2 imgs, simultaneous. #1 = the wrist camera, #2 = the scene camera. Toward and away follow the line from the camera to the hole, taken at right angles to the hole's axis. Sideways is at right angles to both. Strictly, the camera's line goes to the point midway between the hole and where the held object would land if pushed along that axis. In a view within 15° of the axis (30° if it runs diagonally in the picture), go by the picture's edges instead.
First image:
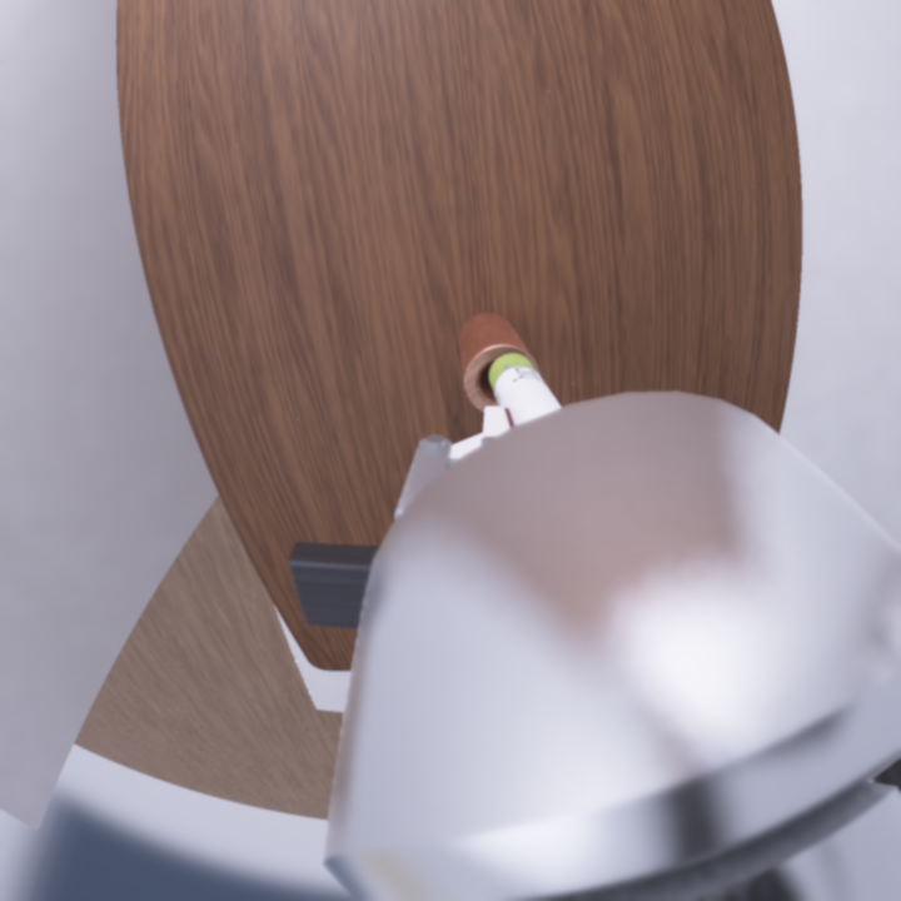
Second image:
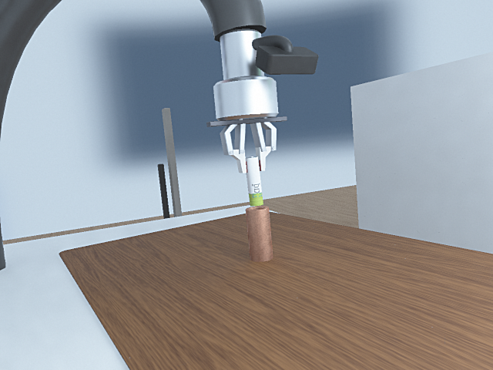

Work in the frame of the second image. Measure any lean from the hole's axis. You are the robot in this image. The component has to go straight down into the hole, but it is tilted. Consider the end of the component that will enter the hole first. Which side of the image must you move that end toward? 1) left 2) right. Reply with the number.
1

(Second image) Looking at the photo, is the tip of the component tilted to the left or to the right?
To the right.

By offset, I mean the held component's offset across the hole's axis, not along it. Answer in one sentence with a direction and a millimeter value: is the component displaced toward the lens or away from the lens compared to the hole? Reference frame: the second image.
It is displaced 5.8 mm toward the lens.

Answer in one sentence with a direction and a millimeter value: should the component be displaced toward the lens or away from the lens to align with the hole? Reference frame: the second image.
It should be displaced 5.8 mm away from the lens.
